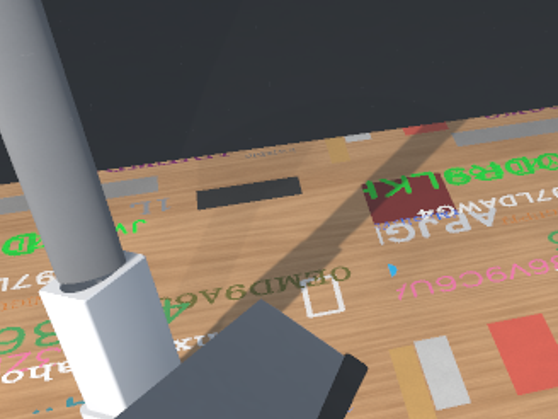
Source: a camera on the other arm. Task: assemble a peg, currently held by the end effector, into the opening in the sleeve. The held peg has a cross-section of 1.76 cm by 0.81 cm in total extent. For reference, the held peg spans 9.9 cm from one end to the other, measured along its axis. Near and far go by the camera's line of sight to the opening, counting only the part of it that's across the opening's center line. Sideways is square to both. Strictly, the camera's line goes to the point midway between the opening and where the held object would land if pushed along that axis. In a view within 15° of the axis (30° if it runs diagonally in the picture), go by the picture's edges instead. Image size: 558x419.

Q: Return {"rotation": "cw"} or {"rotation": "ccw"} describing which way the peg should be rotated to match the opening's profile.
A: {"rotation": "ccw"}

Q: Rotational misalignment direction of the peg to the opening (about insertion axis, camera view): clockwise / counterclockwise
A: clockwise

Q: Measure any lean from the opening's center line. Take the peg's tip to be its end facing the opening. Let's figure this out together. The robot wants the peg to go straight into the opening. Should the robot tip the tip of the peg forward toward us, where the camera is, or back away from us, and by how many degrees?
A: Forward toward us, 2.7 degrees.

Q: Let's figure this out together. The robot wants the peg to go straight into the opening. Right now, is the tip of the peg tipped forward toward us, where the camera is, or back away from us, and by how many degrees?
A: Back away from us, 2.7 degrees.
